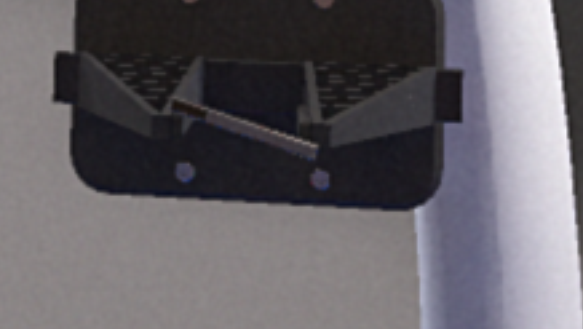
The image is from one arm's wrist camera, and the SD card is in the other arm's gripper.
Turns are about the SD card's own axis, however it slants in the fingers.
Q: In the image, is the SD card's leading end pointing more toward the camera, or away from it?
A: toward
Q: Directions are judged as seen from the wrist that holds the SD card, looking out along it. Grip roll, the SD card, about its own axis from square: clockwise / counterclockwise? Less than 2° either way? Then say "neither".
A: counterclockwise
